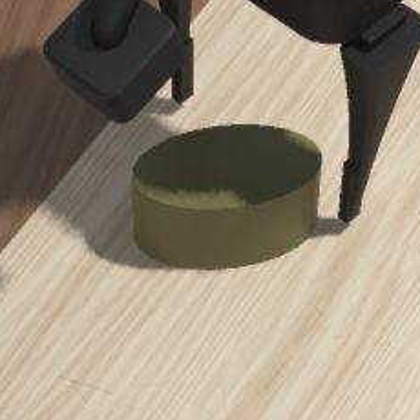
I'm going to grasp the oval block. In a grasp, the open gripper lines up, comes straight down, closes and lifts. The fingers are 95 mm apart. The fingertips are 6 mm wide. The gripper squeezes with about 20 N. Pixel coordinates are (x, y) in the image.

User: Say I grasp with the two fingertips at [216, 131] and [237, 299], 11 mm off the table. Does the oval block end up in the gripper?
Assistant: Yes
